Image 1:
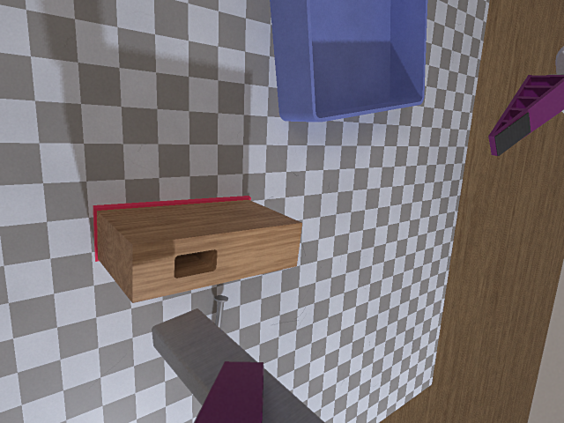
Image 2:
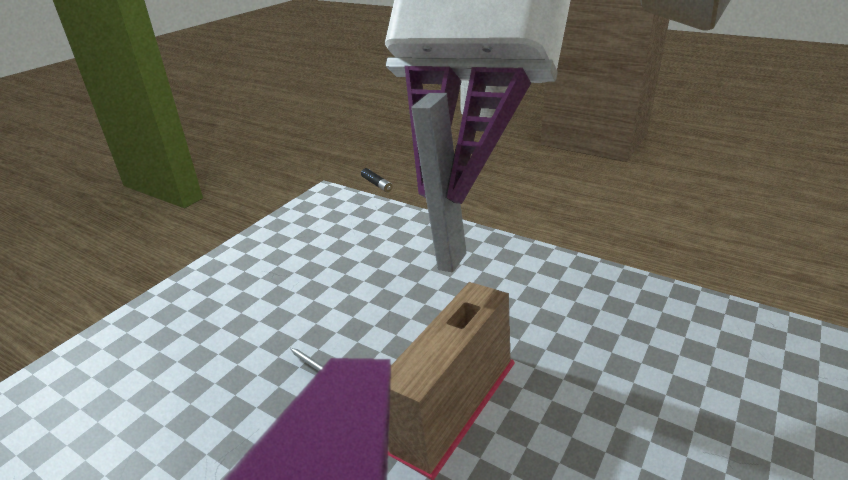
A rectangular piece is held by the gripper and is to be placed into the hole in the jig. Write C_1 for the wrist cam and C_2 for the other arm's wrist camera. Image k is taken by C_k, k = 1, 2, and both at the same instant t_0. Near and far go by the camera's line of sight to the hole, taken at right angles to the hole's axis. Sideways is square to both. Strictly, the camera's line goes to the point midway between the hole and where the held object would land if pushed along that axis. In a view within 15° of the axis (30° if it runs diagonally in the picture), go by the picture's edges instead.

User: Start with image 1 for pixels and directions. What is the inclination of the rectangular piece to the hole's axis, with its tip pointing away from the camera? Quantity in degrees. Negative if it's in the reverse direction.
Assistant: -3

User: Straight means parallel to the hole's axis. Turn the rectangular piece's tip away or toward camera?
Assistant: away

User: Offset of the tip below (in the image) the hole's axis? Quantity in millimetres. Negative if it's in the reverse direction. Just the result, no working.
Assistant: 25

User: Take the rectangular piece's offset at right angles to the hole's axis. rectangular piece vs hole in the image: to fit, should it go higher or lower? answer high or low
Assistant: high

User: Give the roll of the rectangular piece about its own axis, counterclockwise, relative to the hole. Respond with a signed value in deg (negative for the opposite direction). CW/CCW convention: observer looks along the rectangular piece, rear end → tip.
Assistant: 7

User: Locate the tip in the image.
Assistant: (177, 327)

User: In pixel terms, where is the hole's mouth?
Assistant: (196, 263)

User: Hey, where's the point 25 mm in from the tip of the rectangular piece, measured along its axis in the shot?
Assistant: (209, 360)

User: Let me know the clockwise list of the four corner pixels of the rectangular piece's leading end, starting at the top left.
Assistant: (151, 326), (198, 307), (200, 327), (153, 348)

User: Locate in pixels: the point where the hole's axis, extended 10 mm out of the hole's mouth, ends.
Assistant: (206, 271)

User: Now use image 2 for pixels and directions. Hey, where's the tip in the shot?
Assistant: (452, 260)

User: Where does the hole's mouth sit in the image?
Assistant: (463, 315)

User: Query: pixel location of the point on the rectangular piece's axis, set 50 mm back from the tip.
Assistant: (441, 184)

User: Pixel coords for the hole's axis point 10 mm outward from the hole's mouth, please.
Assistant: (462, 301)

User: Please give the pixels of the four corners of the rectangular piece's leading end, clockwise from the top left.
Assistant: (451, 249), (467, 252), (453, 272), (436, 269)

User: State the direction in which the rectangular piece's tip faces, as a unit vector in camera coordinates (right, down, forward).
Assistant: [0.15, 0.83, 0.53]

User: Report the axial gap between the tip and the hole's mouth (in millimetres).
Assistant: 21 mm

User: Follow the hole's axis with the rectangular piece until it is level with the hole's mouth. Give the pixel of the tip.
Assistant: (454, 289)

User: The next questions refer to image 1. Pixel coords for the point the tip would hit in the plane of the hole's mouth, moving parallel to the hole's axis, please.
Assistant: (157, 304)

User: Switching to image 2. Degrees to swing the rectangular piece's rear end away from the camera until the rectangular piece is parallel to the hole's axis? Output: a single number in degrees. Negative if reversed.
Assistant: 1

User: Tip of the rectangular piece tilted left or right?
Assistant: Right
